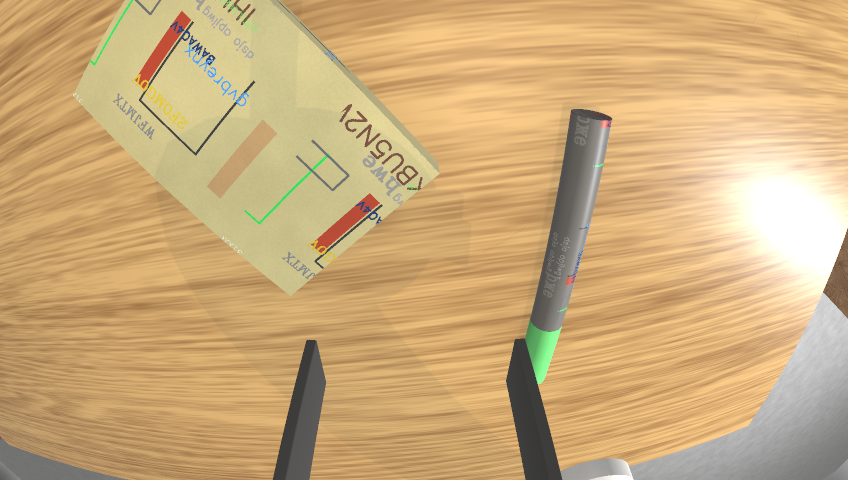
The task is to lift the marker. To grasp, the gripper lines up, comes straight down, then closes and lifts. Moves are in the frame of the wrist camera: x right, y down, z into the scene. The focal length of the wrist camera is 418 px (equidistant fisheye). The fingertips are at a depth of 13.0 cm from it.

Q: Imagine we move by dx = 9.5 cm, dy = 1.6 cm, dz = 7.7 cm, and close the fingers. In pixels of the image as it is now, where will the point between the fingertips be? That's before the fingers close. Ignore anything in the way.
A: (596, 342)

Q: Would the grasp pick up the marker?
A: No

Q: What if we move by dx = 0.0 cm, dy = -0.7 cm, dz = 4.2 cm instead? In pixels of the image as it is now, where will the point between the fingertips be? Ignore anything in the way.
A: (417, 317)

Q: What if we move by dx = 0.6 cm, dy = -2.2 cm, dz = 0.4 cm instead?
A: (433, 293)

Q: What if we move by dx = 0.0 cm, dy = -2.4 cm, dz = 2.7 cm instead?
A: (417, 280)

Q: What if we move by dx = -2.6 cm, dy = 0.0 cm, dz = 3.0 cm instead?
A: (352, 339)
